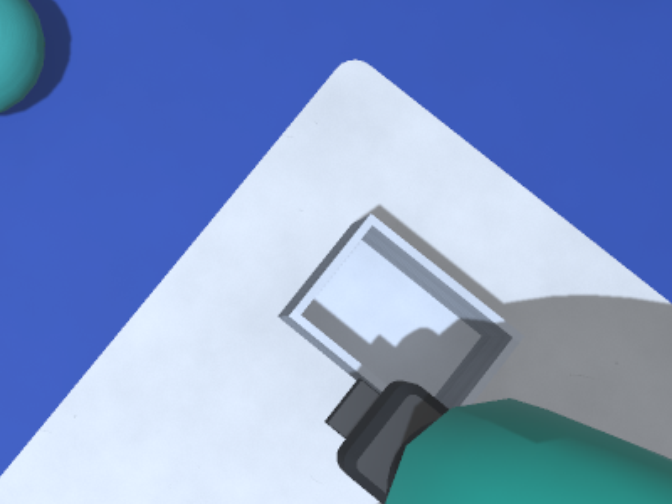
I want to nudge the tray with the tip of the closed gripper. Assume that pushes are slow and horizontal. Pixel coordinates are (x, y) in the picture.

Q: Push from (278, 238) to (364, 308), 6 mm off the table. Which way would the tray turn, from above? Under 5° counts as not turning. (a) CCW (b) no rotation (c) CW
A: b

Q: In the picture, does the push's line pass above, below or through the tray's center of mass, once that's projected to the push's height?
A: Through it

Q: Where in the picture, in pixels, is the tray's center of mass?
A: (392, 325)

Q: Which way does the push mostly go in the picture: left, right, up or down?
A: right
